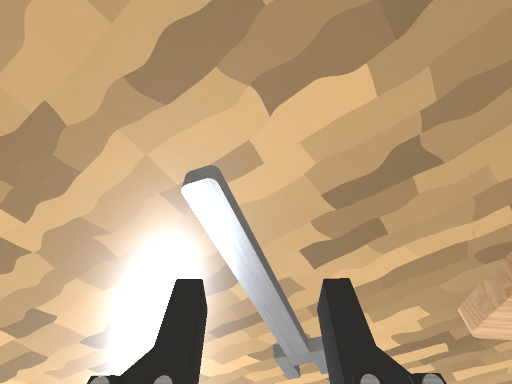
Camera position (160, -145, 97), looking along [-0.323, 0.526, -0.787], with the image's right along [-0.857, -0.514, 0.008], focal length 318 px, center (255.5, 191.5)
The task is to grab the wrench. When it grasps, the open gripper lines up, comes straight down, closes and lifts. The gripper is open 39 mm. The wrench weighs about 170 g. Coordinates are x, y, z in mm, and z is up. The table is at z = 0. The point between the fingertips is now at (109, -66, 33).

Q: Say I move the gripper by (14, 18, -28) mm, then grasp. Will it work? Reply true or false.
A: false

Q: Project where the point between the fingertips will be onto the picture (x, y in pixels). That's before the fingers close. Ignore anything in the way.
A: (210, 249)

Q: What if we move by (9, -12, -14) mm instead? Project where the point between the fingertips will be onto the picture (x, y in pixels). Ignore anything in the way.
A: (259, 235)

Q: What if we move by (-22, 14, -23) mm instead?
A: (288, 281)
